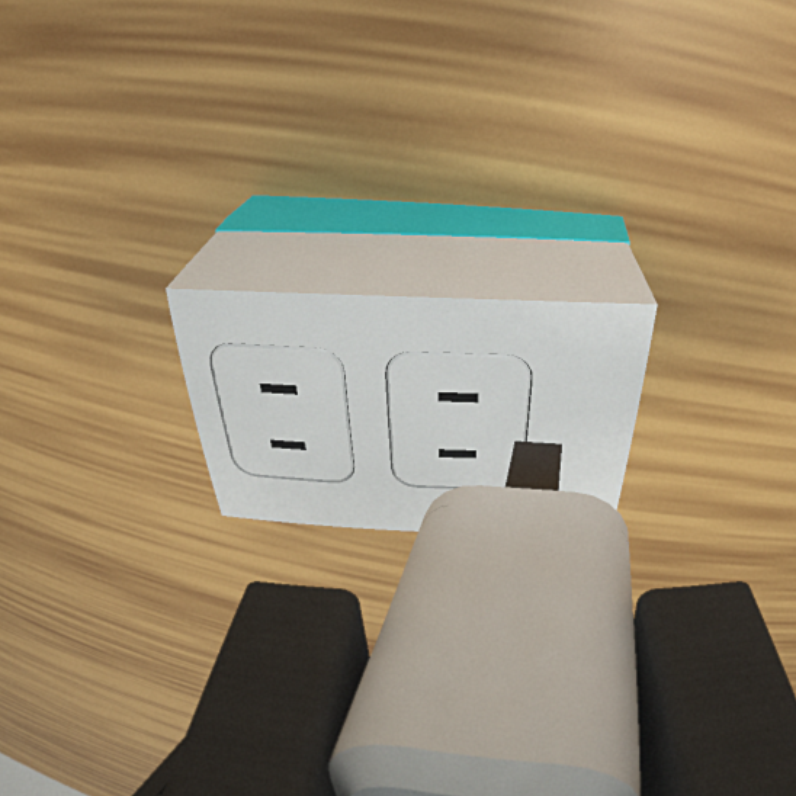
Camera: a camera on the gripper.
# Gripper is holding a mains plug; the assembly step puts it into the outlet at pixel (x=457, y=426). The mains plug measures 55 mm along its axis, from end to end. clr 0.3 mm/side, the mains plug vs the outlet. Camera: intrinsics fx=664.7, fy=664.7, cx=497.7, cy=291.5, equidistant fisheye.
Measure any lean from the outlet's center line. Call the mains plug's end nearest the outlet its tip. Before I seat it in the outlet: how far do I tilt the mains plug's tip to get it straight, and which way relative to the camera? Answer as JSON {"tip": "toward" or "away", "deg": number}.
{"tip": "toward", "deg": 10}
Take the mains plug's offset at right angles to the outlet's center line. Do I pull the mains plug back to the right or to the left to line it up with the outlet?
left
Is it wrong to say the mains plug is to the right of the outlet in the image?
No
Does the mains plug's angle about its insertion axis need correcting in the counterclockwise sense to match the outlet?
No.
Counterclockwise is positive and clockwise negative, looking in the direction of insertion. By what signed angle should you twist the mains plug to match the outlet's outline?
-2°
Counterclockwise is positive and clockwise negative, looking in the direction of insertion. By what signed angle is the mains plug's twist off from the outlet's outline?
+2°
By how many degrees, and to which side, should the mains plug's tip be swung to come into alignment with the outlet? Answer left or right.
8 degrees, left
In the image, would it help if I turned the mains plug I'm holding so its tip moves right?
No
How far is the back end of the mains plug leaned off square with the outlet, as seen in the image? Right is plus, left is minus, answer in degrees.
-8°
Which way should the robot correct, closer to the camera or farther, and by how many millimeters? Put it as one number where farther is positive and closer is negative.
+9.1 mm
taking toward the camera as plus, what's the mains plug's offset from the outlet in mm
+9.1 mm
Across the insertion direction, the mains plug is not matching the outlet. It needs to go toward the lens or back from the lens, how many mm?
Back from the lens, 9.1 mm.
